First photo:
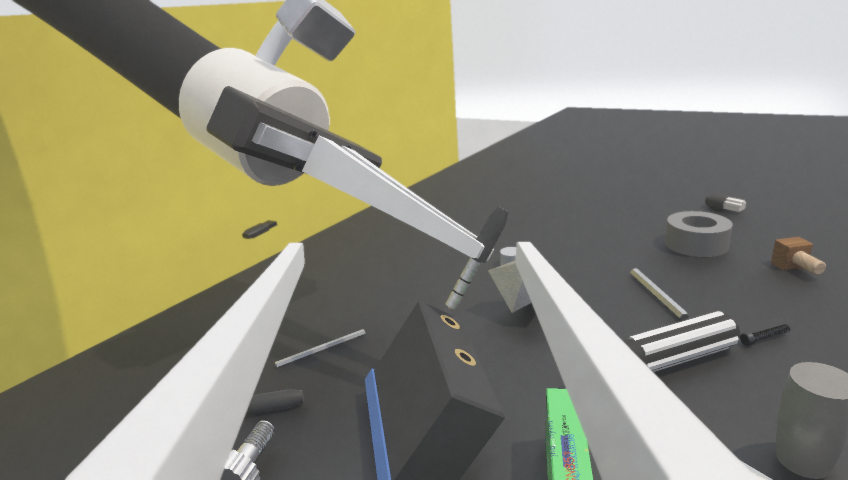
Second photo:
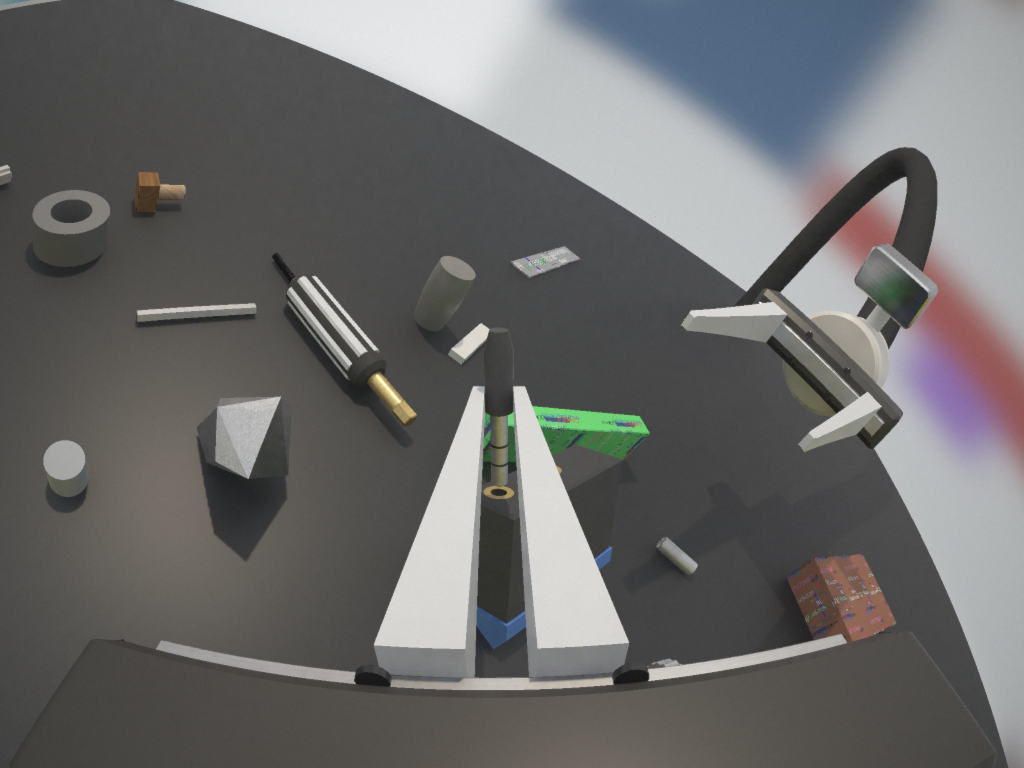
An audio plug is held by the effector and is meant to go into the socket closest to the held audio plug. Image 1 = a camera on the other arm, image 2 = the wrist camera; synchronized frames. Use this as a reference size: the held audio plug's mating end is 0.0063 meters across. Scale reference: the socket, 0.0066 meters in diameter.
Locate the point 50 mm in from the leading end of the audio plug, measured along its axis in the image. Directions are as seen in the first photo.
(494, 224)
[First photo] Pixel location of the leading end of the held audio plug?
(449, 307)
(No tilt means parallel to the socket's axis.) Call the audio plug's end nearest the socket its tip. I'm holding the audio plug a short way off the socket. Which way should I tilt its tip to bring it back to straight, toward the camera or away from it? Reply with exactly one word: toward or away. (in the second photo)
toward
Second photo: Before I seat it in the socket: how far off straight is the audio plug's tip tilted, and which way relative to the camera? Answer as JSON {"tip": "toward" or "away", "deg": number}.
{"tip": "away", "deg": 7}
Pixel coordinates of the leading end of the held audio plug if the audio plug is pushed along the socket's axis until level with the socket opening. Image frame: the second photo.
(498, 497)
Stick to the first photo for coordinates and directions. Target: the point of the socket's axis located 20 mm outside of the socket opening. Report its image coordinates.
(470, 291)
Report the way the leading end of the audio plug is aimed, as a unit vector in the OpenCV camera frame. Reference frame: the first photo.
[-0.46, 0.88, 0.14]
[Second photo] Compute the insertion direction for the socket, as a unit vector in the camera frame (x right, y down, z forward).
[-0.06, 0.97, 0.24]
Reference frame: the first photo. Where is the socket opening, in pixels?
(450, 321)
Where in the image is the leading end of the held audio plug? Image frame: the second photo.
(499, 483)
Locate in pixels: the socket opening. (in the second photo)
(498, 492)
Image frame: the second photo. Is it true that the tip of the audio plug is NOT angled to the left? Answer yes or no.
yes
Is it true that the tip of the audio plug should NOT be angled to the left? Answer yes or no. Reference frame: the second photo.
no
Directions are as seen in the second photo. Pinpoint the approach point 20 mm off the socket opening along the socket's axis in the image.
(501, 444)
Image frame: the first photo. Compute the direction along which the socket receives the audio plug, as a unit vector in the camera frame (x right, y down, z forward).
[-0.51, 0.82, 0.24]
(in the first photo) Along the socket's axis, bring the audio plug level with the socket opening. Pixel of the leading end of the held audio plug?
(444, 316)
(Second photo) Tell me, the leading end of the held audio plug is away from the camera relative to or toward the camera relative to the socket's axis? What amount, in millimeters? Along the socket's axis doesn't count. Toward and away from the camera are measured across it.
Toward, 4.4 mm
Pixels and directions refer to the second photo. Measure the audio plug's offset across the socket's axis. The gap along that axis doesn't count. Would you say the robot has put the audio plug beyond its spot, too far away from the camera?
No
